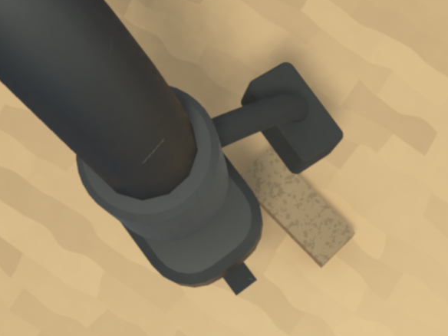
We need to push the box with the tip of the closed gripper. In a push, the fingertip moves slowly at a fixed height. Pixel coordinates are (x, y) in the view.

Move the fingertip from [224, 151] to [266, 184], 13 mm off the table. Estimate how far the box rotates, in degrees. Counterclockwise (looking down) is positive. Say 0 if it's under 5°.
0
